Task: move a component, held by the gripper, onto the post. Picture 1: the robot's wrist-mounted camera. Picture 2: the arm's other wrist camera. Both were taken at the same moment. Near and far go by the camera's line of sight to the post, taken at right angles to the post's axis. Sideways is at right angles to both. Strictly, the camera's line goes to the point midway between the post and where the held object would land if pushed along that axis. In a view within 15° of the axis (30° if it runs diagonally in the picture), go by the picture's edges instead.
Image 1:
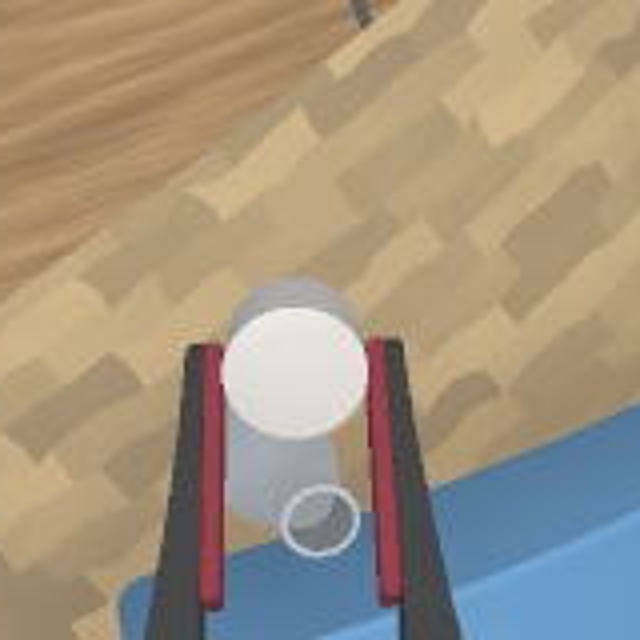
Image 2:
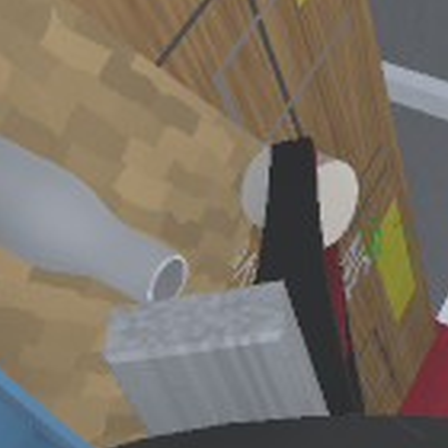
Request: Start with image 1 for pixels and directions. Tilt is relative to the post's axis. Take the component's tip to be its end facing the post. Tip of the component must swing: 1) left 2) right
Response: 1

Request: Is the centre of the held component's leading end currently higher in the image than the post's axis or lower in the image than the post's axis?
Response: higher

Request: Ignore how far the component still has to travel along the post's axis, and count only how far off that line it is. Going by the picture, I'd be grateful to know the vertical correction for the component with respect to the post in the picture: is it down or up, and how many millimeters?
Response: Down, 26.8 mm

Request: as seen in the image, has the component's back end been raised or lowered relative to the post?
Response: it's been lowered.
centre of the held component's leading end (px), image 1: [294, 337]
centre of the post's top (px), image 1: [321, 521]
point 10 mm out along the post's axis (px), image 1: [340, 543]
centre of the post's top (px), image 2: [169, 282]
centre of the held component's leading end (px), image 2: [273, 183]
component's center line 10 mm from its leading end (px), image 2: [312, 199]
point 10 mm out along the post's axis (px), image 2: [215, 306]
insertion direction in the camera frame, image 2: [-0.89, -0.30, 0.34]
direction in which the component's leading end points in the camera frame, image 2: [-0.78, -0.23, 0.59]
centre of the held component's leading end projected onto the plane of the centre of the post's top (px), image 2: [253, 174]
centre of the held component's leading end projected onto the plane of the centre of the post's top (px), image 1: [286, 333]

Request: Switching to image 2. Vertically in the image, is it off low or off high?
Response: High

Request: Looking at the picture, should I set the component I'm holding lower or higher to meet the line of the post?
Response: lower

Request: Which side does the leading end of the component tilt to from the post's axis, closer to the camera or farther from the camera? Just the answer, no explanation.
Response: farther

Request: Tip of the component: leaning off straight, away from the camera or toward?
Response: Away
